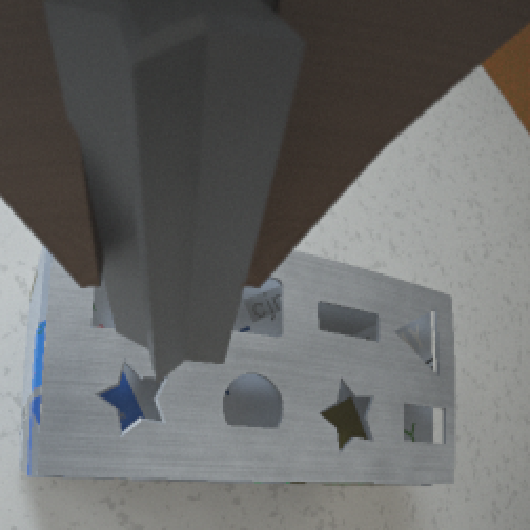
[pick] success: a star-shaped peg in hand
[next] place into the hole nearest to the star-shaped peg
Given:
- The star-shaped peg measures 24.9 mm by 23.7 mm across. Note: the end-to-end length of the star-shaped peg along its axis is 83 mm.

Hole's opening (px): (135, 397)
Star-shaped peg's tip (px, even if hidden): (174, 334)
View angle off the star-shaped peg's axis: 24°
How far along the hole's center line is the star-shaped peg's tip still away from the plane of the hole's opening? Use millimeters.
Hard to tell at this size: about 80 to 101 mm. A closer look would help.
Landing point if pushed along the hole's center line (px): (100, 381)
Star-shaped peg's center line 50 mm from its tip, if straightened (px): (292, 262)
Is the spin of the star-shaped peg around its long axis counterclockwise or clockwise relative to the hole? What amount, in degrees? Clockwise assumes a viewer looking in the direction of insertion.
Counterclockwise, 1°
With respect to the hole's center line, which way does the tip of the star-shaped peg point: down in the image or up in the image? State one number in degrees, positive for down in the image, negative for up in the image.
+11
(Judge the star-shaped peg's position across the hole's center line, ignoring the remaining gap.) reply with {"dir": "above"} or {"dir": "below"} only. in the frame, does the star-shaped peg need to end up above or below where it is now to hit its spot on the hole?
{"dir": "below"}
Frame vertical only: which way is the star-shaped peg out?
Toward the top
